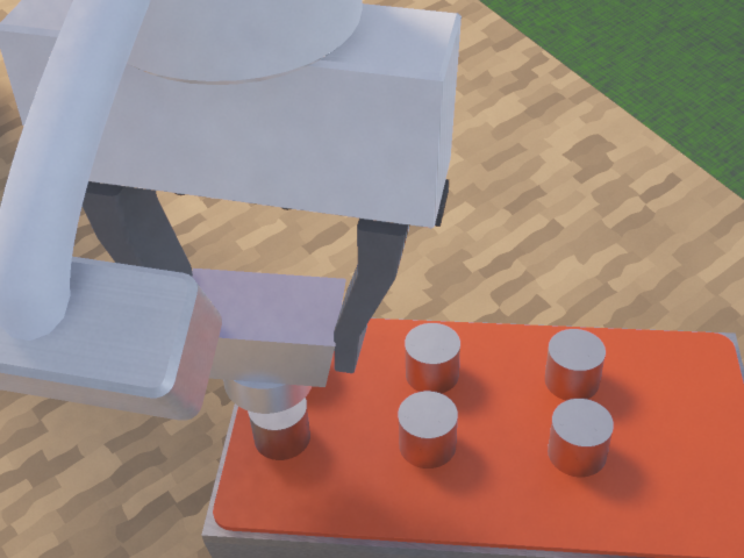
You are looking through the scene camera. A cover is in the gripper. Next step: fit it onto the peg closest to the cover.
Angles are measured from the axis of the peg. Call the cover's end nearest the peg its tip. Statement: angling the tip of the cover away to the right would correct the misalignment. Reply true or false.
true

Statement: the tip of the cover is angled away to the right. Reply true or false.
false

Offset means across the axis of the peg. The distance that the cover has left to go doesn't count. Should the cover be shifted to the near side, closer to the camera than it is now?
No

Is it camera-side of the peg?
Yes.

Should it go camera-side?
No.

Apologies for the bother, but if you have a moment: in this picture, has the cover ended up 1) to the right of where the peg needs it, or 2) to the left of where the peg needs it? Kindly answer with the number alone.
2

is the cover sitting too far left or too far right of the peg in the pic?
too far left
